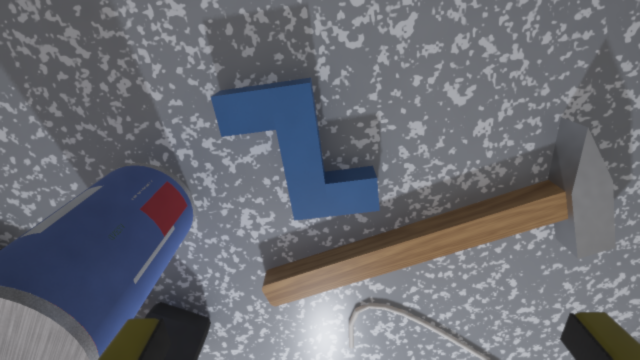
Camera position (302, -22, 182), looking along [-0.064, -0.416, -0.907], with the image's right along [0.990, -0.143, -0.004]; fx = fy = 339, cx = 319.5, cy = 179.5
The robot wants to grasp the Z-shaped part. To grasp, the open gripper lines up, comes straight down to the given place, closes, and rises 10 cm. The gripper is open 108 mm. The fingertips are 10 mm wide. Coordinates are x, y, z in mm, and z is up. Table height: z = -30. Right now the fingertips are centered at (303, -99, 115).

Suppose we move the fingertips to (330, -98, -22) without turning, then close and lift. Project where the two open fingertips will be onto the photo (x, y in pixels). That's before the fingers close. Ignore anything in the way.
(296, 147) and (467, 144)

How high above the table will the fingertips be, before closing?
8 mm

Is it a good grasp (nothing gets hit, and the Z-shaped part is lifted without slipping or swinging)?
No

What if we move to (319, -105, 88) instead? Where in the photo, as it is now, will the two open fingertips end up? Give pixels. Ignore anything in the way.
(247, 276) and (556, 271)
